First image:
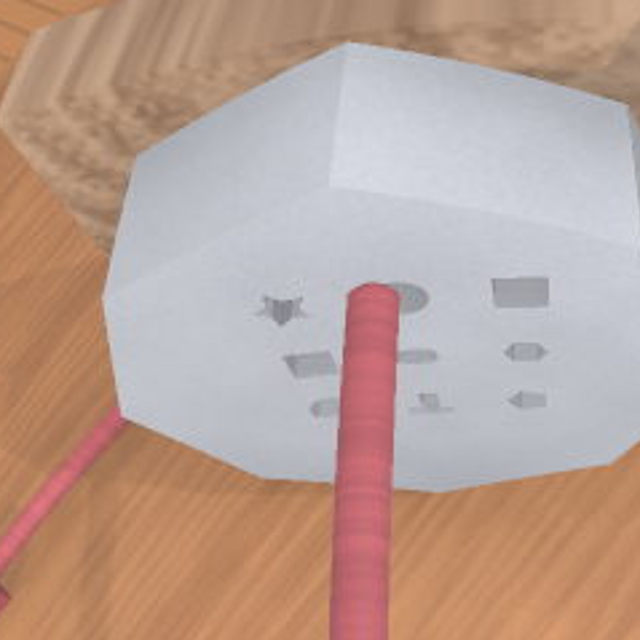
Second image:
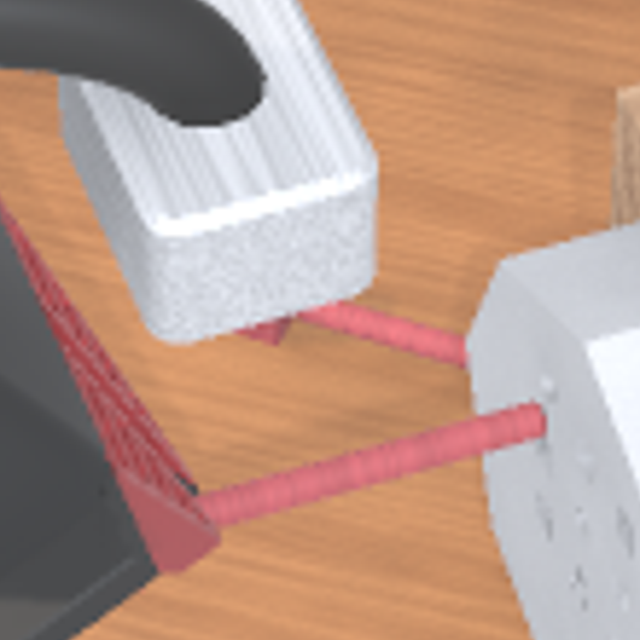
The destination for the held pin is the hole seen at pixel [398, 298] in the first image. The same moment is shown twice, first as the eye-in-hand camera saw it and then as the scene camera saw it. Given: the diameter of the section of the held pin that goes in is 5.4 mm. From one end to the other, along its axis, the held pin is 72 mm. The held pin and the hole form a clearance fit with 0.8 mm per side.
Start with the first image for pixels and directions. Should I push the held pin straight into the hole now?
Not yet. Shift the held pin 2.8 mm to the right and 11.5 mm further from the camera. Then guide it straight in.
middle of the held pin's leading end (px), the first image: (373, 293)
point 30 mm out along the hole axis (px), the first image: (389, 530)
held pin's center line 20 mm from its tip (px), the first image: (364, 464)
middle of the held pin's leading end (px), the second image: (542, 417)
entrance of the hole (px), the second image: (586, 460)
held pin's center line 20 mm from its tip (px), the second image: (411, 454)
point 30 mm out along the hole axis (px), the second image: (393, 515)
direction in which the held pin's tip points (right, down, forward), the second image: [0.93, -0.27, 0.25]
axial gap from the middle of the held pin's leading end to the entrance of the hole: 7.2 mm
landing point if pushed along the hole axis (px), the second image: (589, 404)
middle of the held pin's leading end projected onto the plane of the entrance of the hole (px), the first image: (377, 241)
